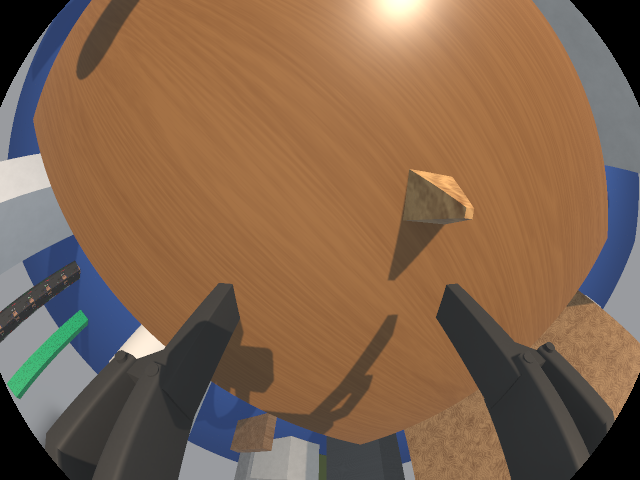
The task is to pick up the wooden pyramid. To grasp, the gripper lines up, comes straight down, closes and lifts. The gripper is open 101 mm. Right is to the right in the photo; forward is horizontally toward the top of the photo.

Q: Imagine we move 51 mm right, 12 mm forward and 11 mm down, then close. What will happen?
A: The fingers miss it, and close on air.
